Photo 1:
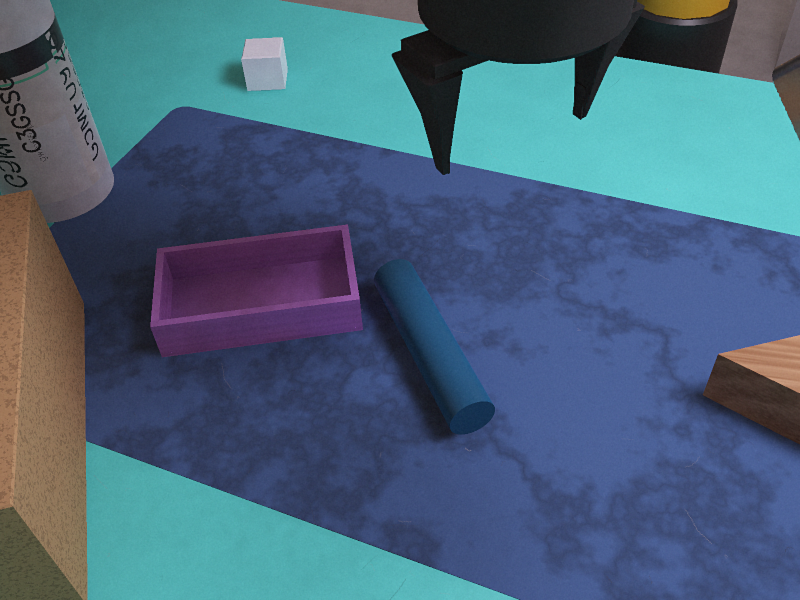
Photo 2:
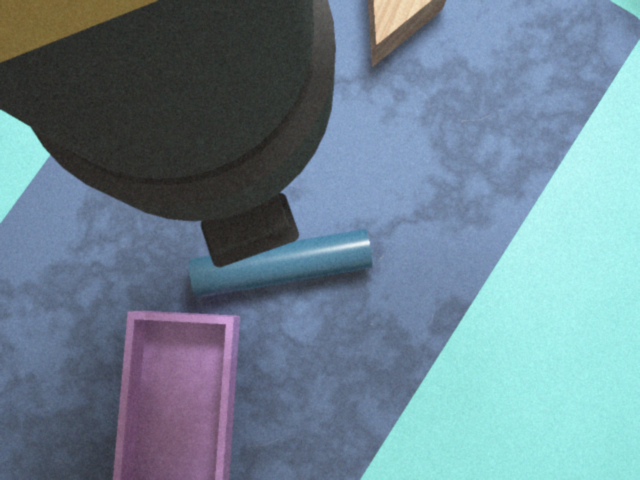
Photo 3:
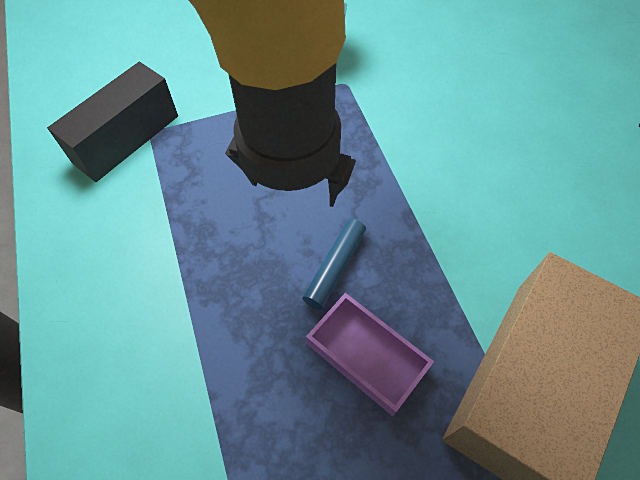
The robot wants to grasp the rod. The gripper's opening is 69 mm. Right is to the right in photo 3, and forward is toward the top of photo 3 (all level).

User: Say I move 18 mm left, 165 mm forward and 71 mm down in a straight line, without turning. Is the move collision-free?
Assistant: Yes
